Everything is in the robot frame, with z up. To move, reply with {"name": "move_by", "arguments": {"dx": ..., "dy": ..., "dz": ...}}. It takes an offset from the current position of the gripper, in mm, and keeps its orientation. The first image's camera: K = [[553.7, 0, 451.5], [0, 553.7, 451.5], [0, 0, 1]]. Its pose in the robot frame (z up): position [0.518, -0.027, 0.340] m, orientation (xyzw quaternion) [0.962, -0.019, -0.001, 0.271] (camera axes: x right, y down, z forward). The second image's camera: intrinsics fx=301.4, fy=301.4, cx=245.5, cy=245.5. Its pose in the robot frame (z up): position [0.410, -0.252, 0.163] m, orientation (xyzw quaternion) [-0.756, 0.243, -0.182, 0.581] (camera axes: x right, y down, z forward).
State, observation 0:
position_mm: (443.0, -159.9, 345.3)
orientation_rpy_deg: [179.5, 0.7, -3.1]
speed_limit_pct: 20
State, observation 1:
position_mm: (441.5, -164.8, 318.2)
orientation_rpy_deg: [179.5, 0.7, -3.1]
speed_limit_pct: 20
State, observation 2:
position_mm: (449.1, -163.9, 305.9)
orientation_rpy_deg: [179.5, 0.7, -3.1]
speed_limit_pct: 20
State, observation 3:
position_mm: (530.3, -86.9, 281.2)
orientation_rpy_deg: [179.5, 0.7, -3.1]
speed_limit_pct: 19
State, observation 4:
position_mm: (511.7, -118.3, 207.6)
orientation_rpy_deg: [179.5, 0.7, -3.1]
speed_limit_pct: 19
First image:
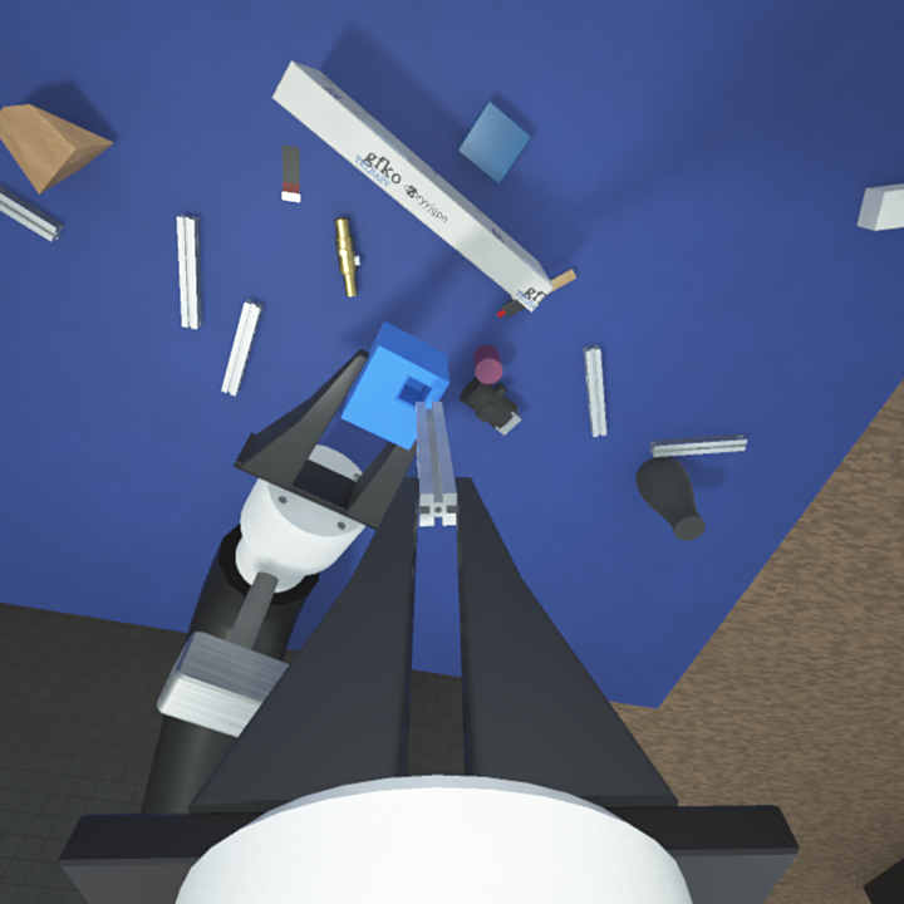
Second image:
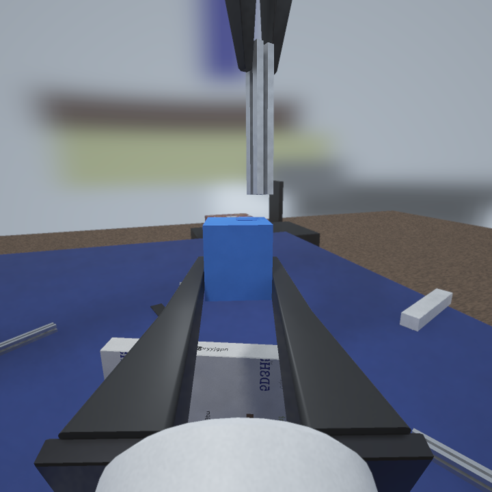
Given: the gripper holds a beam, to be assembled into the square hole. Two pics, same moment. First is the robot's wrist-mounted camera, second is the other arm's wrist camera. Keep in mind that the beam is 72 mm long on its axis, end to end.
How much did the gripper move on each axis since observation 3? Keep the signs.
(-18.6, -31.4, -73.6)
